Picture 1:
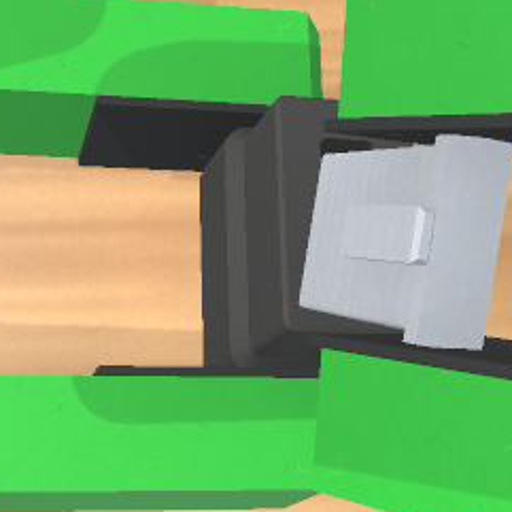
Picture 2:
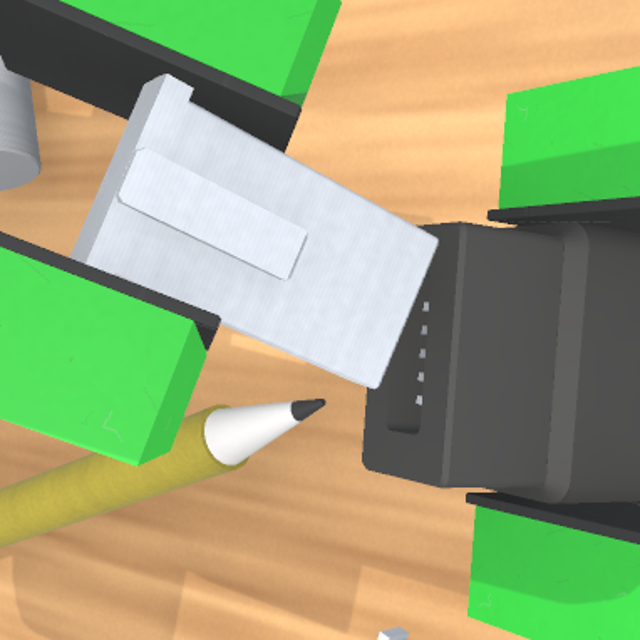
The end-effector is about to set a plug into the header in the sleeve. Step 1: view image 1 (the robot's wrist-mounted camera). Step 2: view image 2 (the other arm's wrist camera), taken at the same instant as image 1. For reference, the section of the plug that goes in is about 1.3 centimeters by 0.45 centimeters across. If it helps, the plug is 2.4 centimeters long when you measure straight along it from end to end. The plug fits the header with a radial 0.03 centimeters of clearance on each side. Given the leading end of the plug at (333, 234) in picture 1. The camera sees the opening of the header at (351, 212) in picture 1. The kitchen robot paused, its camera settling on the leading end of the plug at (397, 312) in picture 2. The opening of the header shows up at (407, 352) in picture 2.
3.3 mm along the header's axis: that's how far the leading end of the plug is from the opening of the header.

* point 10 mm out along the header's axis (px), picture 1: (392, 175)
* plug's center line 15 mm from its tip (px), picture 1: (407, 239)
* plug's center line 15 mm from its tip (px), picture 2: (235, 232)
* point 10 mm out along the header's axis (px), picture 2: (303, 344)
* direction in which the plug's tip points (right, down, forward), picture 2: [0.77, 0.34, 0.53]
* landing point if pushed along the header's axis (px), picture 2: (430, 315)
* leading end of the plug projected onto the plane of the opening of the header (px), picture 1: (321, 245)
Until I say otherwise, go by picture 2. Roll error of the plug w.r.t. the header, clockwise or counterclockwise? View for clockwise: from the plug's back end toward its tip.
clockwise
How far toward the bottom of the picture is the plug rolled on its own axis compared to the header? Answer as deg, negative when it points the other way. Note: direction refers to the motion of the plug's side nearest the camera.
6.0
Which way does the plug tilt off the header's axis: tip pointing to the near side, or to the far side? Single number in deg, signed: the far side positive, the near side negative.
-2.7
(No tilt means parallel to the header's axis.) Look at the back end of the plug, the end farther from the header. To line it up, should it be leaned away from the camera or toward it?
Toward it
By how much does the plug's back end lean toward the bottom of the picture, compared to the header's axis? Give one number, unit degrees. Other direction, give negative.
-18.0
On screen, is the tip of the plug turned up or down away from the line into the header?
down
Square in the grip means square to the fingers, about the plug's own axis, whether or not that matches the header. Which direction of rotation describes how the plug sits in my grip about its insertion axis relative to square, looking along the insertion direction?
Clockwise
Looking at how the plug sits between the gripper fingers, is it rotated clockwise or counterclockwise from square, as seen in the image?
Clockwise
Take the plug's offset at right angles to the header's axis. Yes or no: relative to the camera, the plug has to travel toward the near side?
No
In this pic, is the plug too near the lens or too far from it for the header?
Too near
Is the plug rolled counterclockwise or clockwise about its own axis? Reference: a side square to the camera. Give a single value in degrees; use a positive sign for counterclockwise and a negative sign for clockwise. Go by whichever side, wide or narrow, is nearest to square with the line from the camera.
7.1
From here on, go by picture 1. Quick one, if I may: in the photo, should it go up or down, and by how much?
Up, 3.2 mm
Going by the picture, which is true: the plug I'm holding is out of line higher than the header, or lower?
lower
